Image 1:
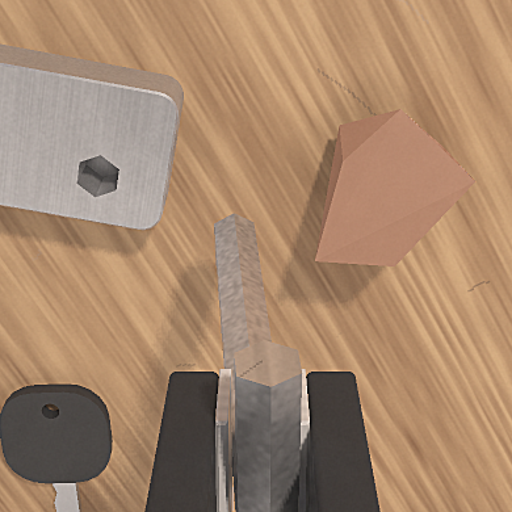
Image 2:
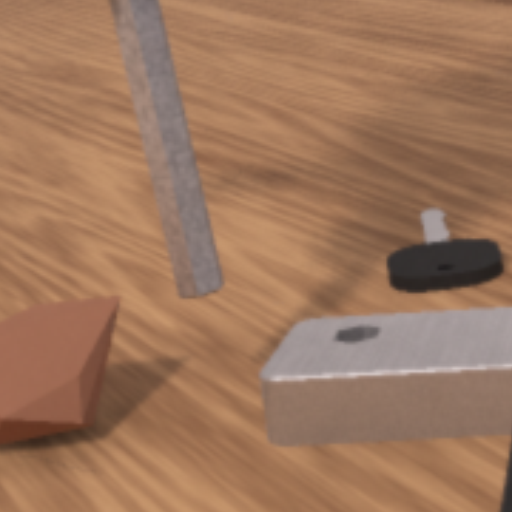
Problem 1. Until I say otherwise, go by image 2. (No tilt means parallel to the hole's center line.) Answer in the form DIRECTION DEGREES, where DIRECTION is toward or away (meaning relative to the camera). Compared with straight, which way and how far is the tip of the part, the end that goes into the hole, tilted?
toward 7
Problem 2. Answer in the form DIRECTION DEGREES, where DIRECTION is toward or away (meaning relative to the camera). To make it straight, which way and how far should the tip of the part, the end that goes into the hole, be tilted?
away 7
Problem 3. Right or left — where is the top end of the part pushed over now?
It is pushed over to the left.
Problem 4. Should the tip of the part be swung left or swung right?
It should be swung left.
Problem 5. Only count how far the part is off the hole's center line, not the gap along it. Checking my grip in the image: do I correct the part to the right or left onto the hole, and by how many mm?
Right, 25.5 mm
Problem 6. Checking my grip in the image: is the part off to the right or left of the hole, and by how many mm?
Left, 25.5 mm
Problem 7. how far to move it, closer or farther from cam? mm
closer, 10.8 mm
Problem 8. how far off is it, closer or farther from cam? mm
farther, 10.8 mm
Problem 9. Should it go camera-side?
Yes.
